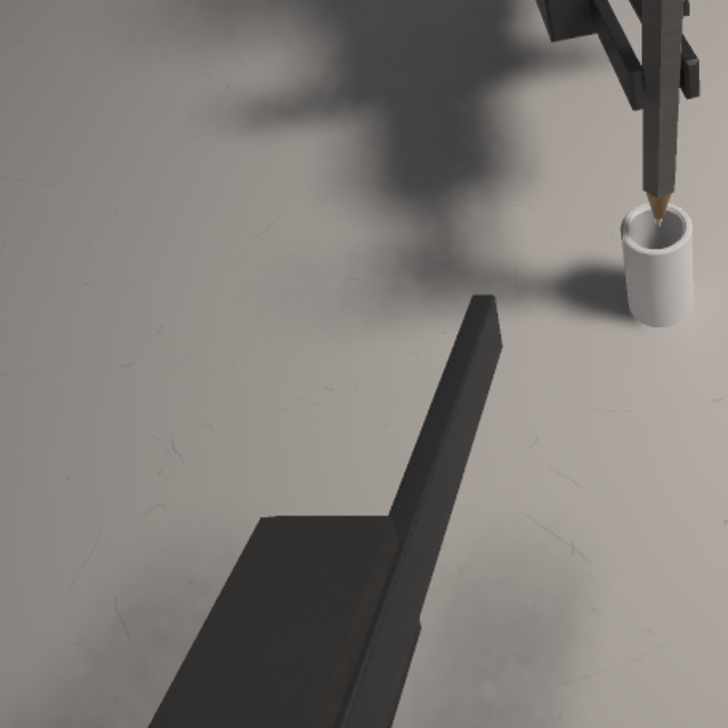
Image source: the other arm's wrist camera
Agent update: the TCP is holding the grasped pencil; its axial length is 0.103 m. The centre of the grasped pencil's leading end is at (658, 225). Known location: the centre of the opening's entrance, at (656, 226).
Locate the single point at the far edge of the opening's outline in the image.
(654, 206)
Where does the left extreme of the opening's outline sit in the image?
(628, 228)
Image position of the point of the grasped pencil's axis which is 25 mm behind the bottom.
(659, 171)
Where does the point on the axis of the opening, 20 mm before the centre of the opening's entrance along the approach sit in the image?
(652, 175)
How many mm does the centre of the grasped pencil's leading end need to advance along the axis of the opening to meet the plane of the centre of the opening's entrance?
1 mm
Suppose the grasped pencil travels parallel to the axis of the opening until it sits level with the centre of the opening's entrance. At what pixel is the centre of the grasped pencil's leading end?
(658, 227)
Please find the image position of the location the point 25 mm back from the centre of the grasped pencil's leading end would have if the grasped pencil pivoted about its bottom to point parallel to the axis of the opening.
(654, 160)
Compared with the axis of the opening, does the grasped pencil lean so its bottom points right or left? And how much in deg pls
3 degrees left
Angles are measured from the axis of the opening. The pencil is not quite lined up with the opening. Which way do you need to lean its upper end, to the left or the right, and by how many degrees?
To the left, 3°
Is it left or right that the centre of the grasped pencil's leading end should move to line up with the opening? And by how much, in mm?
1 mm left
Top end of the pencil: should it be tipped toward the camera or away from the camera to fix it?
away
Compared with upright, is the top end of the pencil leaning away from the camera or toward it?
toward
